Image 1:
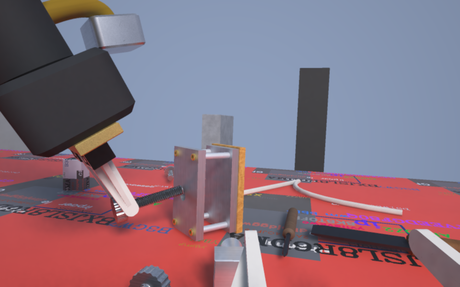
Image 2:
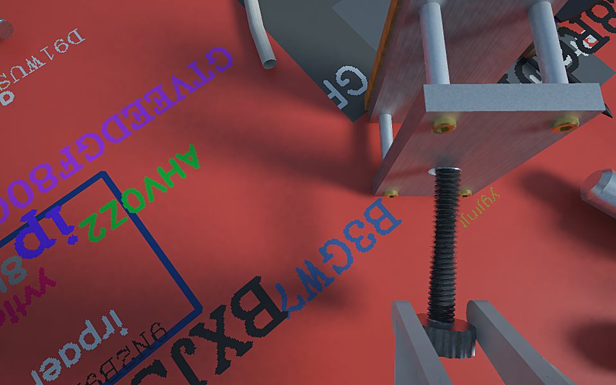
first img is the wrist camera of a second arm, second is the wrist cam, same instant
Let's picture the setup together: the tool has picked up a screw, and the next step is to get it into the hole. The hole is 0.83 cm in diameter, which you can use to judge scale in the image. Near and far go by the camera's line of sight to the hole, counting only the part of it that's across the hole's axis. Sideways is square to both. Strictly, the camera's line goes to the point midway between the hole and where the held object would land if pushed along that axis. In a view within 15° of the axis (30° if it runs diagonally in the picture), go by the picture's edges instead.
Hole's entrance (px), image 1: (182, 195)
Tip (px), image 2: (448, 168)
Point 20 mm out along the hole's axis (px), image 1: (159, 198)
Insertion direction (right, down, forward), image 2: [-0.01, -0.96, 0.28]
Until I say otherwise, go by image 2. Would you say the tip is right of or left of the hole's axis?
Right
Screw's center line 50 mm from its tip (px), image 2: (439, 339)
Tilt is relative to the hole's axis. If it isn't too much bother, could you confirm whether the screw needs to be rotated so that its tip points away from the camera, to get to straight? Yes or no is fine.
Yes
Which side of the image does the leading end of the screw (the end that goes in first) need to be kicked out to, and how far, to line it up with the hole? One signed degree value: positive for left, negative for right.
9°
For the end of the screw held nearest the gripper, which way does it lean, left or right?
left
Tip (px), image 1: (181, 189)
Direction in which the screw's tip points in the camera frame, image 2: [0.08, -0.99, 0.08]
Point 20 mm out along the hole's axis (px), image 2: (449, 233)
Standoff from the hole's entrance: 1 mm
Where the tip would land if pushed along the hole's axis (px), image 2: (447, 165)
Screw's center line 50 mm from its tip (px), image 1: (116, 209)
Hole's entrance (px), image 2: (442, 170)
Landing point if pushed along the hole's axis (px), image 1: (182, 189)
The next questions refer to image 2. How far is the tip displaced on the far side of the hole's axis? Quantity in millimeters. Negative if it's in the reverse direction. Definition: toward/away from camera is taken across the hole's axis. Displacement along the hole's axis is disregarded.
-5
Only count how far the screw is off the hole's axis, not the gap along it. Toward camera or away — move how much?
5 mm away from the camera.
